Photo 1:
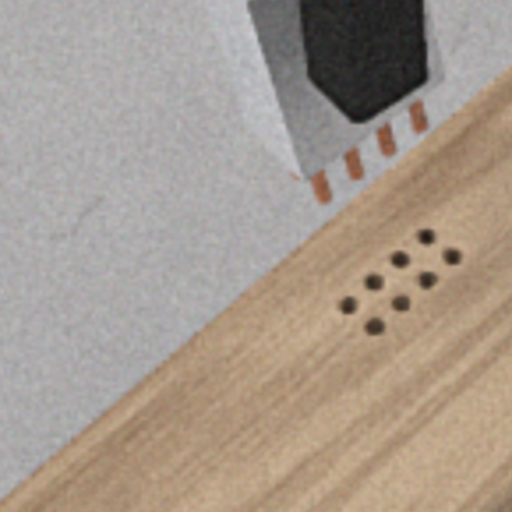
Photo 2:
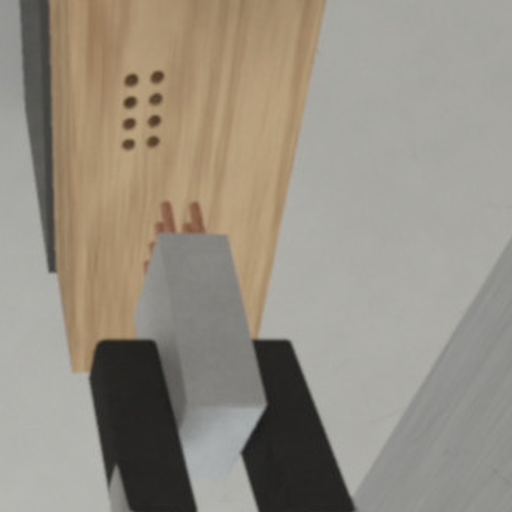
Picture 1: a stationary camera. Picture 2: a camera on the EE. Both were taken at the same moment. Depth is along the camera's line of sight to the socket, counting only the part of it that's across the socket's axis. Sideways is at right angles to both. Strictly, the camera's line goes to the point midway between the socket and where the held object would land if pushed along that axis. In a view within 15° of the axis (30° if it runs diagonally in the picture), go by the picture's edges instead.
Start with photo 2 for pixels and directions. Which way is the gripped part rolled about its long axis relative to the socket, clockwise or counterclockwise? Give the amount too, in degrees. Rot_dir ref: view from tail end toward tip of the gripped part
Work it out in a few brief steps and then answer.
Across its tip, its midline runs from [151, 235] to [188, 236]
Matched to the socket, that would run from [151, 237] to [189, 234]
So it's rolled about 8° clockwise
Answer: 8° clockwise

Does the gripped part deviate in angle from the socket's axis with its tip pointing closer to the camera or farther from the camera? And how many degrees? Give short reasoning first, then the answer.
If it were straight, the gripped part would be seen about 42° from end-on
It's seen about 47° from end-on
Its tail end leans 47 - 42 = 5° farther from the camera, so its tip points closer to the camera
Answer: 5° closer

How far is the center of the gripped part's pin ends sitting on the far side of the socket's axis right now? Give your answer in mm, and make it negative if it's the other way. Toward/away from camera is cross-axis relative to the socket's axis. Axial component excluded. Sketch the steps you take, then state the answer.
Photo 2: tip at [170, 235], socket at [142, 112]
Photo 1: tip at [360, 150], socket at [401, 279]
Let g be the gap along the axis, d the offset away from photo 2's camera, and s the offset to the right in photo 2
s ≈ -1.0 mm
In photo 2 it looks 15.8 mm out along the axis: 0.57 g + 0.82 d + 0.01 s = 15.8
In photo 1 it looks 11.4 mm out along the axis: 0.56 g - 0.7 d - 0.44 s = 11.4
Solving: g = 23.4 mm, d = 3.0 mm
Answer: 3.0

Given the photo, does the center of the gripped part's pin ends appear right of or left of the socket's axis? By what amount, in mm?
1.0 mm left

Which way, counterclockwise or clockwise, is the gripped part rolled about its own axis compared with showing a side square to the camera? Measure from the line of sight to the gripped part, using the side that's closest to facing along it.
Clockwise

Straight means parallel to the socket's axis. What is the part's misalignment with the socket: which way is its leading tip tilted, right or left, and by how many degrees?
Right, 4 degrees

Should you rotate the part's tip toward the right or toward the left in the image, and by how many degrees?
Toward the left, 4°
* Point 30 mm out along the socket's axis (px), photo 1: [383, 80]
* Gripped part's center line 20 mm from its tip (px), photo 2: [193, 360]
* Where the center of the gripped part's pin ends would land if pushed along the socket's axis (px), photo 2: [140, 131]
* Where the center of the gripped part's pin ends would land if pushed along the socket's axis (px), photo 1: [376, 300]
